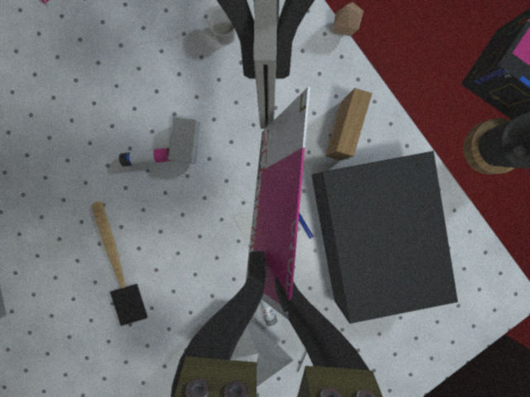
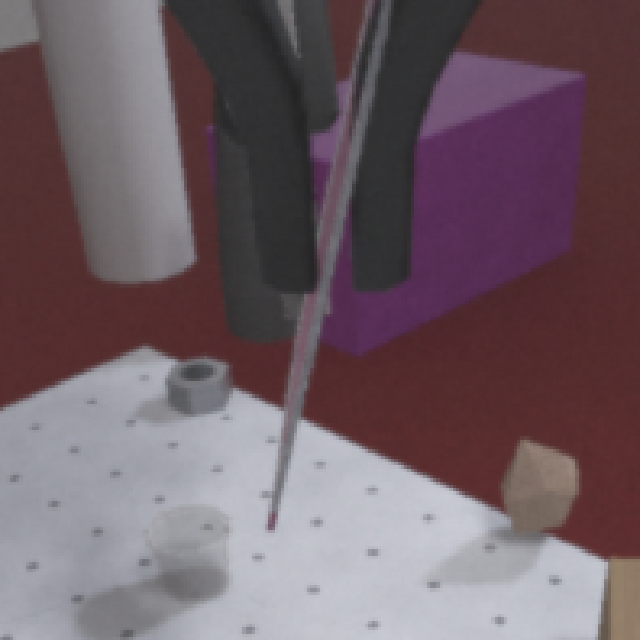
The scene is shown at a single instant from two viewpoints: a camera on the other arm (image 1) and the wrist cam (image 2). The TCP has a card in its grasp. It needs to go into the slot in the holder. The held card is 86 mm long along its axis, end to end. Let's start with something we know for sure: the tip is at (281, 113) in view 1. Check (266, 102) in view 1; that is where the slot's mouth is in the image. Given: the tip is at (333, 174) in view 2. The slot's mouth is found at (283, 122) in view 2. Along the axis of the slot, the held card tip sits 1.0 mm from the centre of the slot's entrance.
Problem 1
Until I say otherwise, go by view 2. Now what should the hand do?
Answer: Swing the card's back end 5.3° right, pivoting on its tip. Roll it 20.9° counterclockwise, as seen from its back end. Shift the card 8.1 mm left and 7.5 mm up in the image. Then slide it straight in.

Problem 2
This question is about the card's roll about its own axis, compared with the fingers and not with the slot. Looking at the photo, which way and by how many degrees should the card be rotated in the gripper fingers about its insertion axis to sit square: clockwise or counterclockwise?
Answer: counterclockwise, 15.3°

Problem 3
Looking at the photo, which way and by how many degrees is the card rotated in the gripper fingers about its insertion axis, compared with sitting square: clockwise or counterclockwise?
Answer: clockwise, 15.3°
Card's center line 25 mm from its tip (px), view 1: (276, 164)
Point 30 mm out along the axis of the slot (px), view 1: (265, 168)
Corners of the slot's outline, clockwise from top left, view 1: (263, 66), (267, 66), (268, 126), (265, 126)
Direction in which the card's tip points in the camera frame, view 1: [0.10, -0.99, 0.14]
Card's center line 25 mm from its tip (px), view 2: (331, 198)
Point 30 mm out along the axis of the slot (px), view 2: (292, 142)
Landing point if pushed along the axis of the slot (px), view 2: (332, 173)
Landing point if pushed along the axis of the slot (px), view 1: (281, 111)

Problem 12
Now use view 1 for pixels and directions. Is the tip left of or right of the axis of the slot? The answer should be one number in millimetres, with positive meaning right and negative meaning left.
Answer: 7.1

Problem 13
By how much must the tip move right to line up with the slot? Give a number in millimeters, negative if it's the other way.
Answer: -7.1
